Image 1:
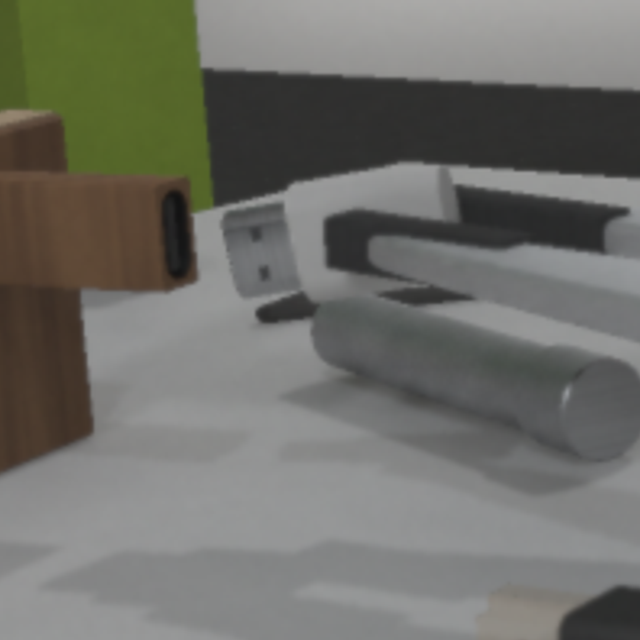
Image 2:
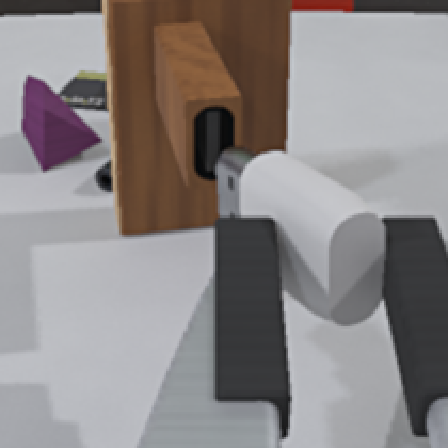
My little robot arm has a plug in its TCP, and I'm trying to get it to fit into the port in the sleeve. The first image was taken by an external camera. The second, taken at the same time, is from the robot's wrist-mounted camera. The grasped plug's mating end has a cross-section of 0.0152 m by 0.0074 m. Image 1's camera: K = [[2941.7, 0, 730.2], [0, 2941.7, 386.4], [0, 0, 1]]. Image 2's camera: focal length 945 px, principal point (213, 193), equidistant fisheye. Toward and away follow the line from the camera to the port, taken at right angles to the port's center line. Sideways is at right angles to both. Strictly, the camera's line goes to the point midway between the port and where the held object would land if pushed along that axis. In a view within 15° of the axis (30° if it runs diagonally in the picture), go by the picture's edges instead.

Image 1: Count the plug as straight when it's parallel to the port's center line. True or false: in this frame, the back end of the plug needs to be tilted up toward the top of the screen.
False

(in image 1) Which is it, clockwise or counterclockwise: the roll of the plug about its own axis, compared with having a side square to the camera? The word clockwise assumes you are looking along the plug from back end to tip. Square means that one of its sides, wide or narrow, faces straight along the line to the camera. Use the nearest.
counterclockwise

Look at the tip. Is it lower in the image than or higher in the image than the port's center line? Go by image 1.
lower

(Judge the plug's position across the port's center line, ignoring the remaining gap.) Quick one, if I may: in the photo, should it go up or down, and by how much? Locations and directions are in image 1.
Up, 3.1 mm

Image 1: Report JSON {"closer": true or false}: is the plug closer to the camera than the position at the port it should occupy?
{"closer": false}

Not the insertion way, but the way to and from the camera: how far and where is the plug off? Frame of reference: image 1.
2.7 mm too far from the camera

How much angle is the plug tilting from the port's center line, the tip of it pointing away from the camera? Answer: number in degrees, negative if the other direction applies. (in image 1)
-13

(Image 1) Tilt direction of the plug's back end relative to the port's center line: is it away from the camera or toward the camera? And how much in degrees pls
away, 13°

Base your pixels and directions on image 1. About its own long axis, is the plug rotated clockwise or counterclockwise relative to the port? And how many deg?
0°
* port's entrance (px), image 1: (176, 234)
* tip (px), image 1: (235, 255)
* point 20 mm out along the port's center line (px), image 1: (277, 238)
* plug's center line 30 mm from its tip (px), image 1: (403, 226)
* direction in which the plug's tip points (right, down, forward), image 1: [-0.97, 0.15, 0.20]
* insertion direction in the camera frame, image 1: [-0.92, -0.05, 0.40]
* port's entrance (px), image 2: (214, 143)
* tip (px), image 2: (236, 186)
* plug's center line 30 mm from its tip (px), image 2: (326, 249)
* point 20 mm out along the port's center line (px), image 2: (237, 198)
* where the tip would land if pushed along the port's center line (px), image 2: (224, 159)
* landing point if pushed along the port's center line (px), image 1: (184, 253)

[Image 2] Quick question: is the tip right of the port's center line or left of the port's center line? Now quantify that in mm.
right, 0.5 mm
